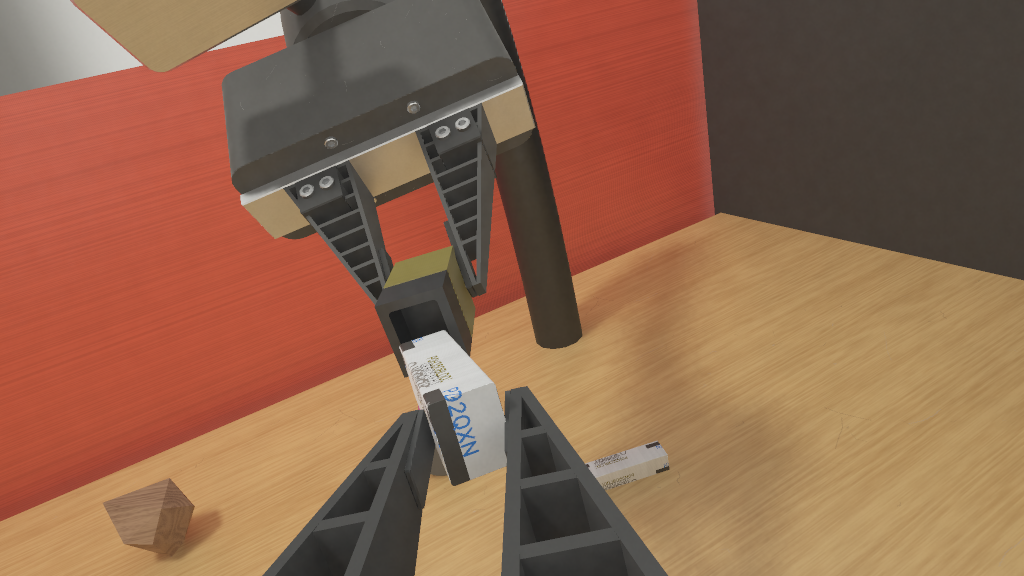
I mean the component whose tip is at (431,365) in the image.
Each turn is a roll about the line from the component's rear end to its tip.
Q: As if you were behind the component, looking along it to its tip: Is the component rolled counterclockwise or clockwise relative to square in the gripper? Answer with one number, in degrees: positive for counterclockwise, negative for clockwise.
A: 1.8
